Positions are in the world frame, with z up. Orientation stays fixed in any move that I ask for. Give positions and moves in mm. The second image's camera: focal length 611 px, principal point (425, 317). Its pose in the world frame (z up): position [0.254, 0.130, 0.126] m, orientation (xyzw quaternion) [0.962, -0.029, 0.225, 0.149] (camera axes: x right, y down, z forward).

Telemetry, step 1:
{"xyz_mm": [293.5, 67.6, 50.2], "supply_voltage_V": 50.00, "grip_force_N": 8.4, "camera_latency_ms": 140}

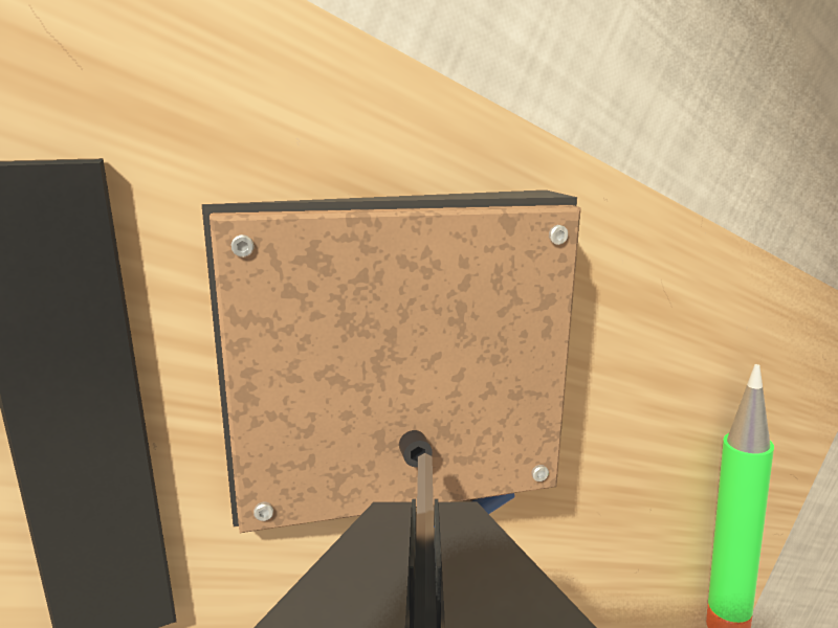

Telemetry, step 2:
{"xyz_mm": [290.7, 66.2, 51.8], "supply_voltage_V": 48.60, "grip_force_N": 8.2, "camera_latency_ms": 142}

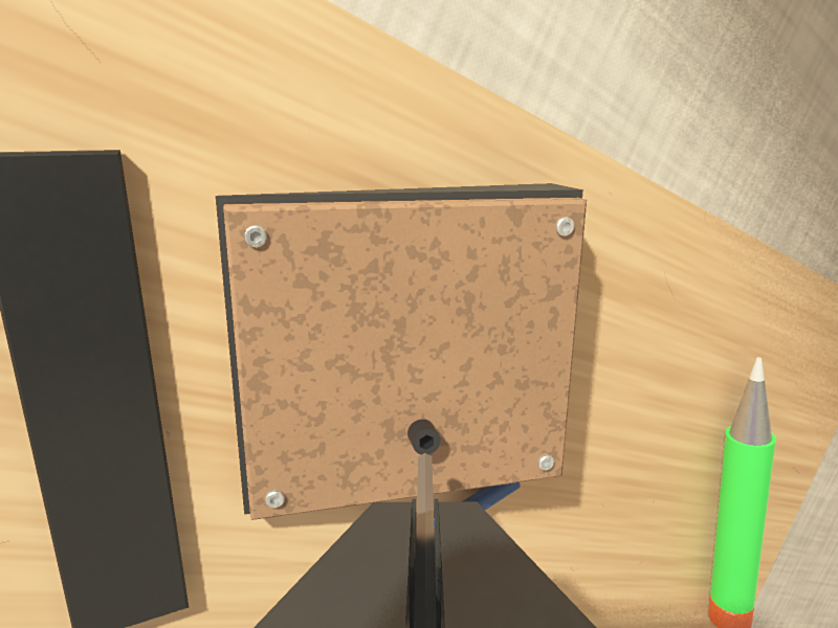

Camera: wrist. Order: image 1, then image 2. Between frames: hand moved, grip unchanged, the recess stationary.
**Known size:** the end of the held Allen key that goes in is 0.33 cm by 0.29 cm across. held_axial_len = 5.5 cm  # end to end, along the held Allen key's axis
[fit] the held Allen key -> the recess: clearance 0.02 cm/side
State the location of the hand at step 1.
[293.5, 67.6, 50.2]
